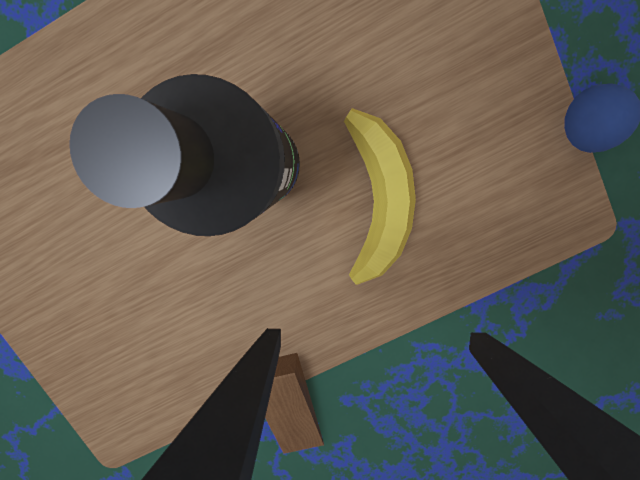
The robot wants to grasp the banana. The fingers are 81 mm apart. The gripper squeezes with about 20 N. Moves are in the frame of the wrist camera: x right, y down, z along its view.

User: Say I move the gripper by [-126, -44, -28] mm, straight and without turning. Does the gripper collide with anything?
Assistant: No

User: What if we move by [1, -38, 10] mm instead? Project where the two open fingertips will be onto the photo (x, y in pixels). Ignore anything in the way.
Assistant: [284, 248] and [460, 251]

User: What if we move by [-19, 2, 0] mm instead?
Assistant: [235, 342] and [424, 346]

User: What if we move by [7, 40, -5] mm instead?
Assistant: [295, 437] and [491, 441]

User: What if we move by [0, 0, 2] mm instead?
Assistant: [281, 335] and [467, 339]

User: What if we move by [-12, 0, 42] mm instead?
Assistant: [268, 315] and [414, 317]

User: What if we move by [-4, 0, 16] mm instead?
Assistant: [275, 327] and [445, 330]

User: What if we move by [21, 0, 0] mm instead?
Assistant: [330, 336] and [519, 340]
